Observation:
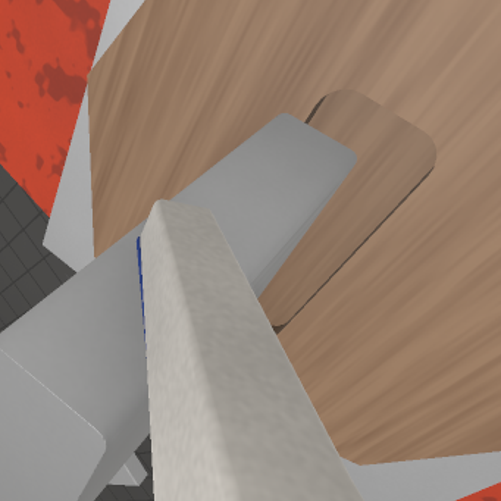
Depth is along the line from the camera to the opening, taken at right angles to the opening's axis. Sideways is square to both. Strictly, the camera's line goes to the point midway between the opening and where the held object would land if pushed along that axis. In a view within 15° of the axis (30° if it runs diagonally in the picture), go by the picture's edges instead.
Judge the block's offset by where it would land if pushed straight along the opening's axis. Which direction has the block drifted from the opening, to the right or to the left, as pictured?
It has drifted to the left.
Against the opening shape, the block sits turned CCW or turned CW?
CCW
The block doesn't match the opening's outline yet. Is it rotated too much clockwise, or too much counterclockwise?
It's rotated too much counterclockwise.
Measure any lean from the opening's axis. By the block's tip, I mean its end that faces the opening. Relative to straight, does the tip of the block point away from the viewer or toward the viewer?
toward
